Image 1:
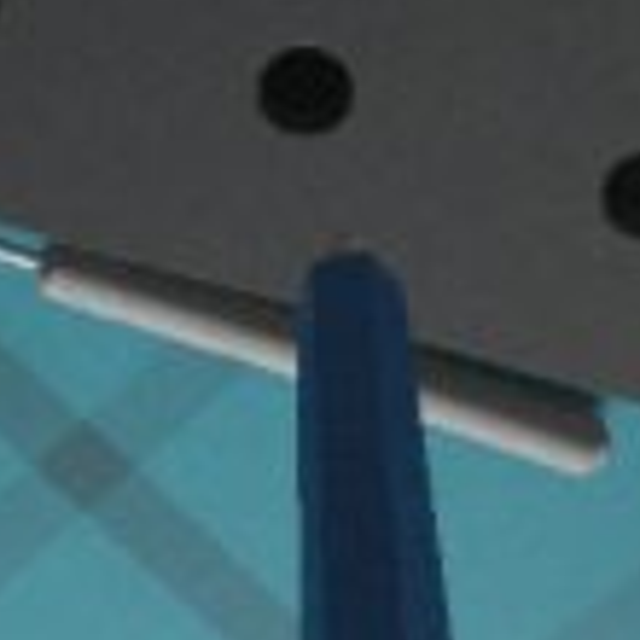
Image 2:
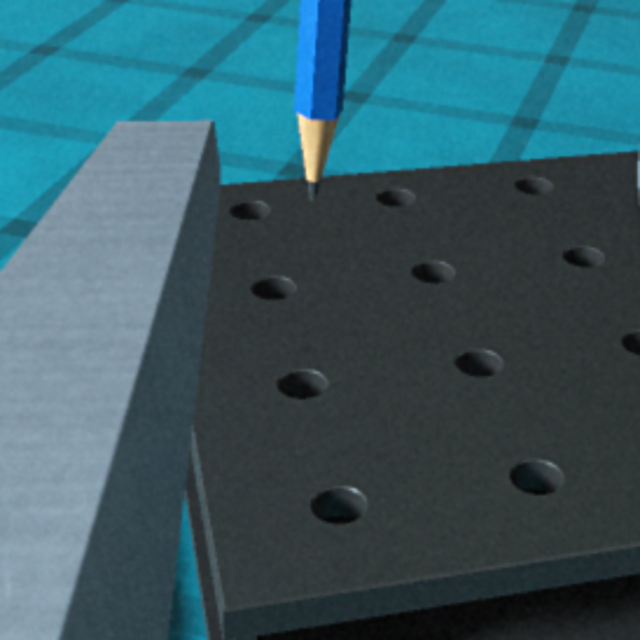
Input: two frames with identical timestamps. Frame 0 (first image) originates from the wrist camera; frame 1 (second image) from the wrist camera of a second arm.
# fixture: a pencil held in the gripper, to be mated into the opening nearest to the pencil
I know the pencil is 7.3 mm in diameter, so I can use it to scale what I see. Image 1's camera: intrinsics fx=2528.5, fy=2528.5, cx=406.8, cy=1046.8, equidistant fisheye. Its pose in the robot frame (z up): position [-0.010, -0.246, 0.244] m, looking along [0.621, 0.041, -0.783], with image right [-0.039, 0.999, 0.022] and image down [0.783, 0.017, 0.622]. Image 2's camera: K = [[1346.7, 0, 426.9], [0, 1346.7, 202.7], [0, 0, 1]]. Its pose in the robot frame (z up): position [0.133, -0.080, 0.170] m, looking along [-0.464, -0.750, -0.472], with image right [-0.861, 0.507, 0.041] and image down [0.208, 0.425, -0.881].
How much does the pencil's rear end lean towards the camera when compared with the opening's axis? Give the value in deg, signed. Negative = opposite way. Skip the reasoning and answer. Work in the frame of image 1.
3
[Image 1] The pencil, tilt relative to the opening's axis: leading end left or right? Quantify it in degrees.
left, 1°
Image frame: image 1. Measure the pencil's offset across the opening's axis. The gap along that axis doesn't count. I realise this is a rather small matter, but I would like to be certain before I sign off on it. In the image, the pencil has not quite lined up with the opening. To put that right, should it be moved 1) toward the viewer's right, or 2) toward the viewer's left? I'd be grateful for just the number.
2
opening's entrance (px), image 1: x=304, y=90
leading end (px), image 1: x=344, y=234
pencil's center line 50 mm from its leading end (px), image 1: x=364, y=502
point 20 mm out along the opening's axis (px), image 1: x=300, y=164
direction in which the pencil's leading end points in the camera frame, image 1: [-0.04, -0.58, 0.82]
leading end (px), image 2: x=312, y=200
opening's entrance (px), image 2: x=302, y=383
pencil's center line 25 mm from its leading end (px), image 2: x=323, y=47
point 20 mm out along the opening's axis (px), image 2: x=302, y=282
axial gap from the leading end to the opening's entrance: 37 mm
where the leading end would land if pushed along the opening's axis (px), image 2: x=312, y=394
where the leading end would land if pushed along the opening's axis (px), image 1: x=345, y=89
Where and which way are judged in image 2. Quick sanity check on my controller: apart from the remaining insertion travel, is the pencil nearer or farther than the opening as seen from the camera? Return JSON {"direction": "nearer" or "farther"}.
{"direction": "nearer"}
